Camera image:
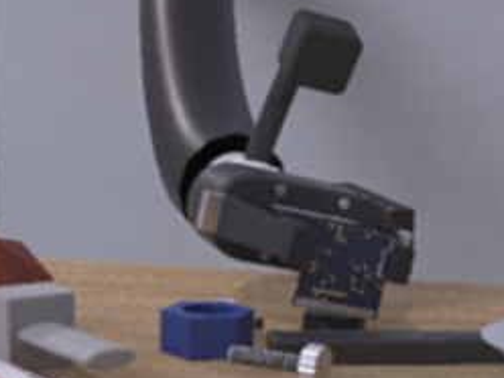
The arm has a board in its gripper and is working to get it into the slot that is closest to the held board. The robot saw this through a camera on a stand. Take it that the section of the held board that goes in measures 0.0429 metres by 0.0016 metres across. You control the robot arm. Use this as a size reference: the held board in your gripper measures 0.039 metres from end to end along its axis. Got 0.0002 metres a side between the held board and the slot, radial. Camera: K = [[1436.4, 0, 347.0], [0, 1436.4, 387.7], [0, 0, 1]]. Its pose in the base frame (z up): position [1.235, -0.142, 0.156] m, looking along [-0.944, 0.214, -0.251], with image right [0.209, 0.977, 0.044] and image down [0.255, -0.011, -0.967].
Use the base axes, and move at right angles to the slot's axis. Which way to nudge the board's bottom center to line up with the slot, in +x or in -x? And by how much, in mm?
Can't tell exactly from this view: probably between 4.0 mm -x and 9.0 mm +x. A closer look or another angle would help.
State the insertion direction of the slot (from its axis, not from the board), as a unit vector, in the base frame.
[0.00, 0.00, -1.00]
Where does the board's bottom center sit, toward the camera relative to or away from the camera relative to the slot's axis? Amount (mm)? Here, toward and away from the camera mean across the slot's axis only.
Can't tell exactly from this view: probably between 5.0 mm toward and 13.0 mm away. I'd look again from closer, or from another side.
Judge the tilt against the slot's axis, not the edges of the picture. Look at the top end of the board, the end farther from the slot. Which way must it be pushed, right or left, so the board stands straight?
Left
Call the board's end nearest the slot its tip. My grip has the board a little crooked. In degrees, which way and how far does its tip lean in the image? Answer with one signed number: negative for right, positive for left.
12°
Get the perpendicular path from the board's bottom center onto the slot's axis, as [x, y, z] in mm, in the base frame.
[0.0, -0.1, 0.0]
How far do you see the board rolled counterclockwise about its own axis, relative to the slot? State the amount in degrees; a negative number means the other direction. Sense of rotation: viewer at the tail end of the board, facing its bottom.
+10
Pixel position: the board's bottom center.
(334, 312)
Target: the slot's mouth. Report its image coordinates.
(333, 336)
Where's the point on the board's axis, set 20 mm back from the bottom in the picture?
(344, 270)
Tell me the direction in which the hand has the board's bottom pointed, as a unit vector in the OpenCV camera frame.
[-0.24, 0.95, 0.21]
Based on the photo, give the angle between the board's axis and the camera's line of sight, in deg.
81°
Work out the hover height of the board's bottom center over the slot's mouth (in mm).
11.2 mm
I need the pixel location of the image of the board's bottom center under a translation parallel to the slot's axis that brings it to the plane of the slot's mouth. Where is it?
(333, 336)
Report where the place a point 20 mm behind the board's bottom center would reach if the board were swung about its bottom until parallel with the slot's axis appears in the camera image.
(336, 269)
